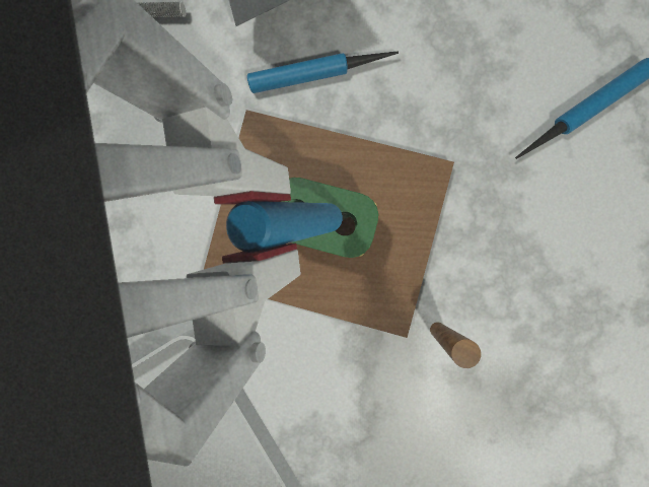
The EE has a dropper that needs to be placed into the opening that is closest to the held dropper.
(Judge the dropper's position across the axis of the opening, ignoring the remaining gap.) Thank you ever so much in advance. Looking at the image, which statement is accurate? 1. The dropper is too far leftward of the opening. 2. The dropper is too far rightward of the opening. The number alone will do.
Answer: 2
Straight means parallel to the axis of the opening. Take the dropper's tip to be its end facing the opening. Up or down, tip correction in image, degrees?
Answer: Down 6.9°
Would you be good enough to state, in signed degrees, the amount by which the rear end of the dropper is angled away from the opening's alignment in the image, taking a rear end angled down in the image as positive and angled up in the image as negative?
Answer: +6.9°
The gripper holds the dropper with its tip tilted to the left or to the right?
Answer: The tip is tilted to the right.
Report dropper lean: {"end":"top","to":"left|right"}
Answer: {"end":"top","to":"left"}
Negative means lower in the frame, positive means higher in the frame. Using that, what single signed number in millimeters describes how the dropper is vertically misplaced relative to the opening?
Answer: +4.9 mm
